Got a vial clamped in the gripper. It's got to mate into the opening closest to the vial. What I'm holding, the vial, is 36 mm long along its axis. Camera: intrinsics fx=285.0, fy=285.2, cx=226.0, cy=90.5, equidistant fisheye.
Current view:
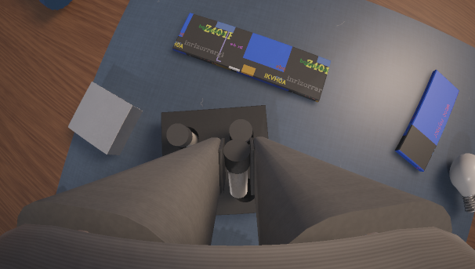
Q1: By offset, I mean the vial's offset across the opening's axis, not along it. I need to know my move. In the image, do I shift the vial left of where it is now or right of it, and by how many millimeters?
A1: Right of it, 3 mm
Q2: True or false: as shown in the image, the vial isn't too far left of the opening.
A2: False
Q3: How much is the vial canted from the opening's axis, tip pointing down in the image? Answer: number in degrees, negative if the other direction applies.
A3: 30
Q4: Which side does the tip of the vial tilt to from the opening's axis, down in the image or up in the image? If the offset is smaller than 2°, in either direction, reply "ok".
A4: Down
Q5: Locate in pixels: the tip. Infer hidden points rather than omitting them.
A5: [238, 191]
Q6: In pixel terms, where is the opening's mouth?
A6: [245, 190]
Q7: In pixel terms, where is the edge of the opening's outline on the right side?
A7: [257, 190]
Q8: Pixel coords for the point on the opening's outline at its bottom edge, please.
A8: [245, 202]
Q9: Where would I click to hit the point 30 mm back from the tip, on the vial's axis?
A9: [237, 159]
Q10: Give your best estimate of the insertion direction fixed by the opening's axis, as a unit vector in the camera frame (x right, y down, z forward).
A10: [0.06, 0.24, 0.97]
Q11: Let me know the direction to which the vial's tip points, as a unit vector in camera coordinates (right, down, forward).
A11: [0.05, 0.70, 0.71]
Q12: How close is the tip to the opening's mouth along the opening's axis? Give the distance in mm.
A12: Can't tell exactly when looking along the axis: probably 0 to 10 mm. A look from the side would help.
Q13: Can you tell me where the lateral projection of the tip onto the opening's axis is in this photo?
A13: [245, 190]
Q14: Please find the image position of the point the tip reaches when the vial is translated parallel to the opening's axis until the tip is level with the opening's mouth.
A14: [238, 190]
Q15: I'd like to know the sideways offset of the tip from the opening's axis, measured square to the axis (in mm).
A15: 3 mm
